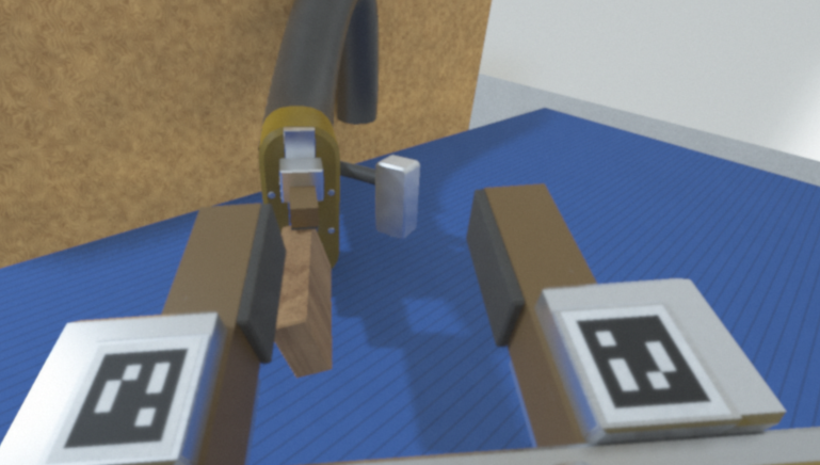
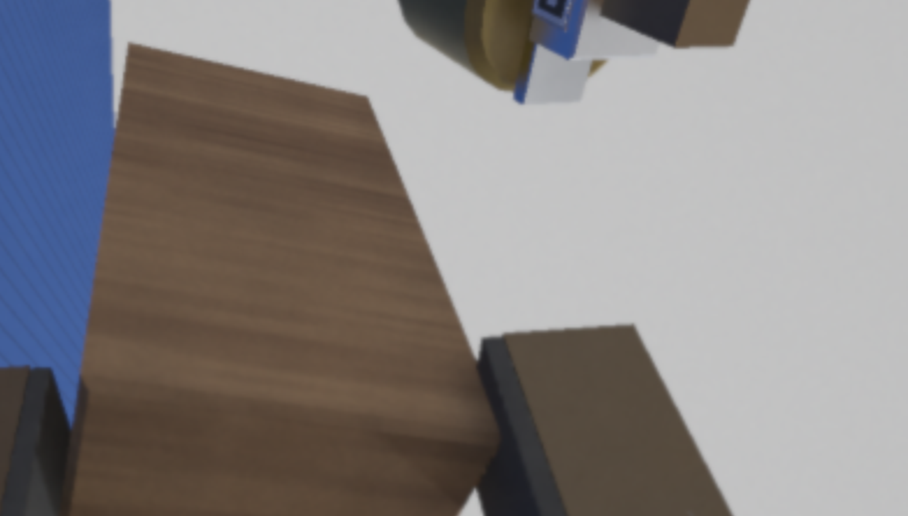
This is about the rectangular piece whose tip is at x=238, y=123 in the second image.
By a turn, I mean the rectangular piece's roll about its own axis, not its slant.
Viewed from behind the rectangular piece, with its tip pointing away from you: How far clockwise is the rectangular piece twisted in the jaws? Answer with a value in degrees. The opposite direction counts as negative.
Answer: 17

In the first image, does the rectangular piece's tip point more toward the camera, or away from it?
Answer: Toward

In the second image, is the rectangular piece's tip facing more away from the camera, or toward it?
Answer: Away

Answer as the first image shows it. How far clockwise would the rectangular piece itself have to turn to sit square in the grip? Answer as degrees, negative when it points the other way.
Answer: 17
